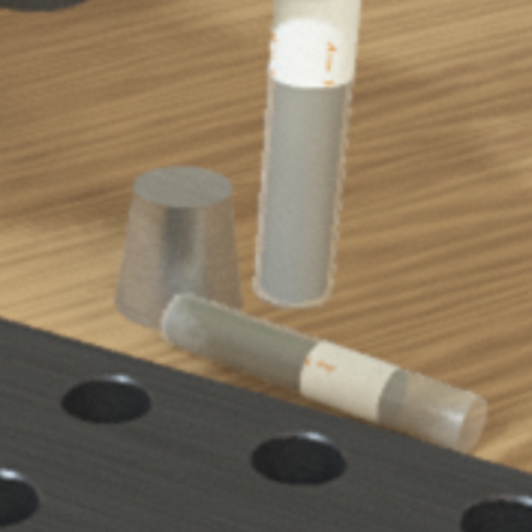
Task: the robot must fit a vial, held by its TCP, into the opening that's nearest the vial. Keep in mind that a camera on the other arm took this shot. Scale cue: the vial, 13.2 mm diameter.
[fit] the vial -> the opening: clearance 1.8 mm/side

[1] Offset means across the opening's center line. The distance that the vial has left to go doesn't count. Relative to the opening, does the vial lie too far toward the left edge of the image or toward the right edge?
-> It lies too far toward the left edge.

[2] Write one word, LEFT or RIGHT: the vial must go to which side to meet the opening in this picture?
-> RIGHT

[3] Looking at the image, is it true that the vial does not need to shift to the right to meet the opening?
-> No
